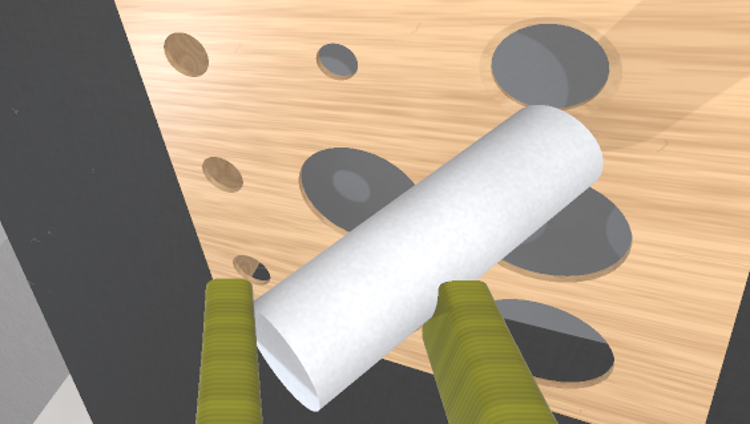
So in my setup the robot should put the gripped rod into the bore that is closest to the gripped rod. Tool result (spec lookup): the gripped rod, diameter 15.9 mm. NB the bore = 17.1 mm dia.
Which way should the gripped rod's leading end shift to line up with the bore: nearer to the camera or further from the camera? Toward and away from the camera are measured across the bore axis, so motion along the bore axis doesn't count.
nearer
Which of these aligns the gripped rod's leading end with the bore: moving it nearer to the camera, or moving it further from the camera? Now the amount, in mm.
nearer, 10.9 mm
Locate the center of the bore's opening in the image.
(546, 72)
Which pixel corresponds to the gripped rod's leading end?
(553, 146)
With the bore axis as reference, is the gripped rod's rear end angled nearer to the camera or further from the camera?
further
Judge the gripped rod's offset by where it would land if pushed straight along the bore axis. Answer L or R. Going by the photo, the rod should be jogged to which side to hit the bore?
L
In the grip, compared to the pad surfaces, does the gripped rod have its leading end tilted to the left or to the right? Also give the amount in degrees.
right, 55°
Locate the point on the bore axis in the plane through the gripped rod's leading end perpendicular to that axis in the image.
(542, 90)
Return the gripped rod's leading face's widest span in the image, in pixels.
105 px
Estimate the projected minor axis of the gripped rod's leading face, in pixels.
67 px
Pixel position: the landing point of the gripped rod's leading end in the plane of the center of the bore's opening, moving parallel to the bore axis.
(557, 127)
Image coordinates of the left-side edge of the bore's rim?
(490, 64)
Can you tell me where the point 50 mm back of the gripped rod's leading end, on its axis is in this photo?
(328, 319)
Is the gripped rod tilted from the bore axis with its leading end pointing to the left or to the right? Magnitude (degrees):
right, 27°
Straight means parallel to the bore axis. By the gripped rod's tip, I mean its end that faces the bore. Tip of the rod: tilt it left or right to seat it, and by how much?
Left by 27°
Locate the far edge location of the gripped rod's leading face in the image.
(547, 180)
